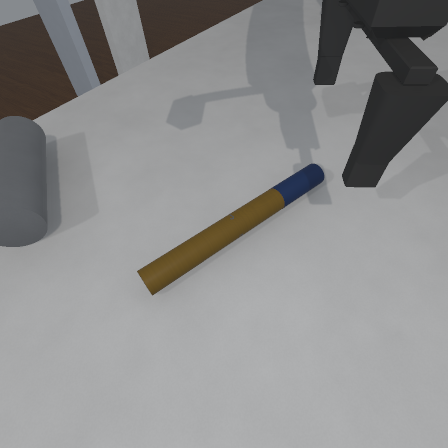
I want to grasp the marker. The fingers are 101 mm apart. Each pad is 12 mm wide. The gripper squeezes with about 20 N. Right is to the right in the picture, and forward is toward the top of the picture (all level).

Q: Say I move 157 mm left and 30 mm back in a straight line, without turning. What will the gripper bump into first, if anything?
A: Nothing
